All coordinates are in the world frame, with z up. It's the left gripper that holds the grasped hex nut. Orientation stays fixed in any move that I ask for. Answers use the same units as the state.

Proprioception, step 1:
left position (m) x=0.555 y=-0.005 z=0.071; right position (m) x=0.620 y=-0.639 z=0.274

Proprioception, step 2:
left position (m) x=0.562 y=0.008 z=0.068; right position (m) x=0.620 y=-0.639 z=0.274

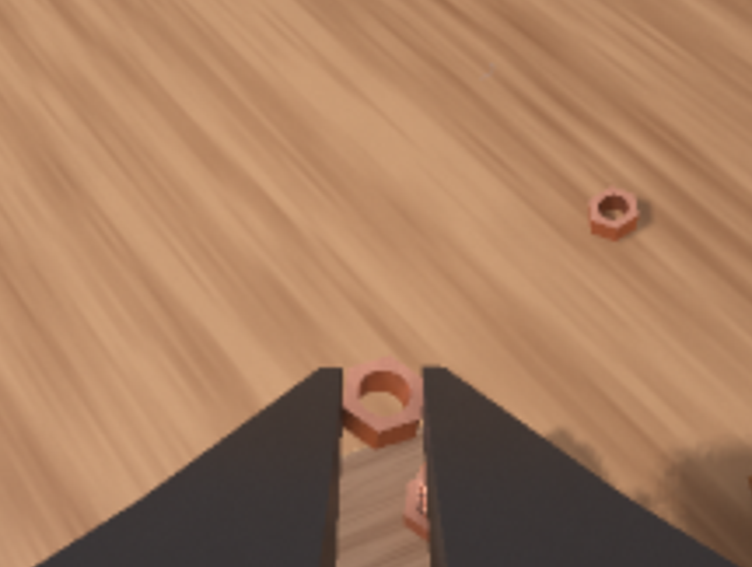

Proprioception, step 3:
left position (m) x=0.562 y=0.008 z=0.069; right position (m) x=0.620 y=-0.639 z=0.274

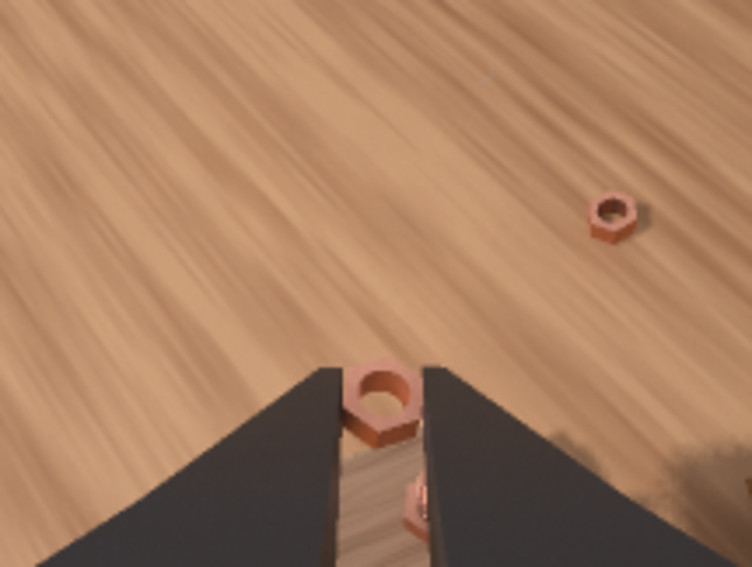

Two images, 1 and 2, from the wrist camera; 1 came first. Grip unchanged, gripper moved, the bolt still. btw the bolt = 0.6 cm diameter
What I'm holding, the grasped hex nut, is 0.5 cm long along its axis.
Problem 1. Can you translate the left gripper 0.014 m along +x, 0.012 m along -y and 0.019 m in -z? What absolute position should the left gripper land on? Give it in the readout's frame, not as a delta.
x=0.576 y=-0.004 z=0.050
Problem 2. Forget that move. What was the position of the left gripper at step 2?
x=0.562 y=0.008 z=0.068
